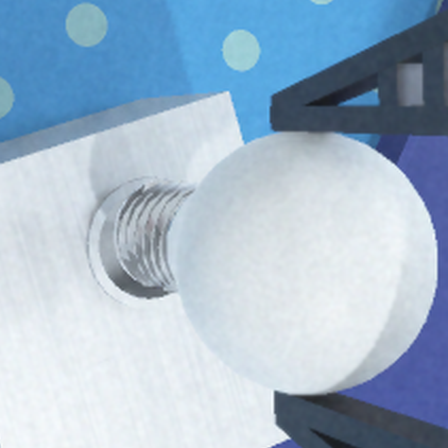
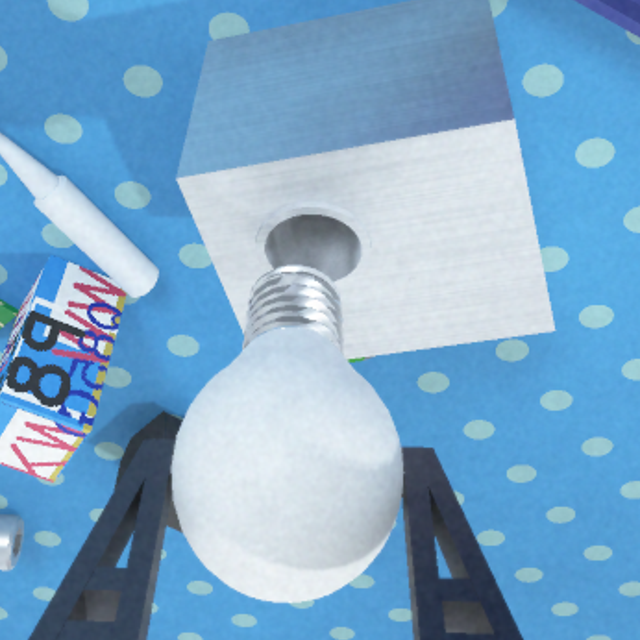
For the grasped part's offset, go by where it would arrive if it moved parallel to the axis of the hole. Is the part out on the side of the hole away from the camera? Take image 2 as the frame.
Yes
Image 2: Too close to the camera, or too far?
Too far.
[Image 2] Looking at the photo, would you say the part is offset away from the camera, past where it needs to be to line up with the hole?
Yes
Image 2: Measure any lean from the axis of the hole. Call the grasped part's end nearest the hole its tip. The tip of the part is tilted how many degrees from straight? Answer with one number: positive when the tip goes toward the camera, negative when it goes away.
-10°
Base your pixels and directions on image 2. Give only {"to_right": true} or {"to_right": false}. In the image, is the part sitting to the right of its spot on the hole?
{"to_right": false}
